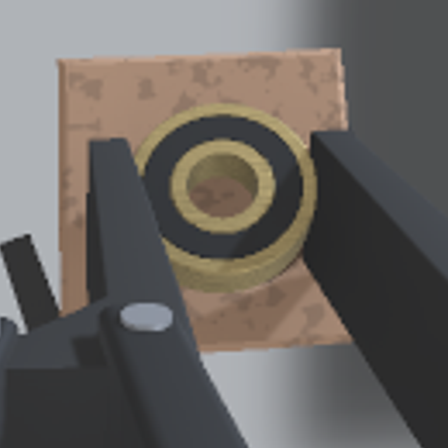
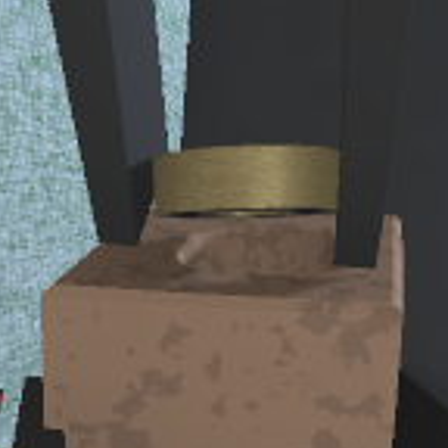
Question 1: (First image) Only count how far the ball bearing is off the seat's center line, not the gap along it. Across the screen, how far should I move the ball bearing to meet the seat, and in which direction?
3 mm to the right

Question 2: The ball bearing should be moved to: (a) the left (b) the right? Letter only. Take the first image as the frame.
b

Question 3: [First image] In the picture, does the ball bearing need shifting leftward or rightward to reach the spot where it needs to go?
It needs shifting rightward.

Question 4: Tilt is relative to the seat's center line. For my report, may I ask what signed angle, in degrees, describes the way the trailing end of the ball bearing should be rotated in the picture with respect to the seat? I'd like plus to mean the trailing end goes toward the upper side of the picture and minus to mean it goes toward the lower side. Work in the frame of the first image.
-16°

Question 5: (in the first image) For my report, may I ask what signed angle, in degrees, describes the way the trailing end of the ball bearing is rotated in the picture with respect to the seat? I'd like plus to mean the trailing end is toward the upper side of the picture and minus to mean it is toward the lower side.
+16°

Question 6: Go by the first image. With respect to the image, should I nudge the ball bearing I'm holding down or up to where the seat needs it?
up

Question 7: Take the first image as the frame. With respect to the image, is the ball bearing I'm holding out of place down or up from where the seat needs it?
down

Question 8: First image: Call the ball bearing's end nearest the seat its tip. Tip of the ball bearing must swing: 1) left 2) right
1

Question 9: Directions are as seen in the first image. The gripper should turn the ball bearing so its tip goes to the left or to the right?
So the tip goes to the left.

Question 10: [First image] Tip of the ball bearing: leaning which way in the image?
Right
